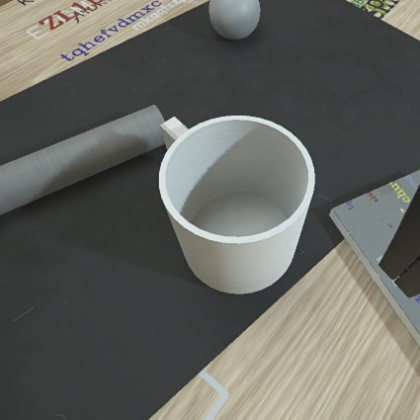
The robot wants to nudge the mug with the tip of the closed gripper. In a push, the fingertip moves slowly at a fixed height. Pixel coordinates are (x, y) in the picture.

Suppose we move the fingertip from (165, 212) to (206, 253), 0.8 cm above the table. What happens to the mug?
It slides, and turns counterclockwise by about 40° (seen from above).
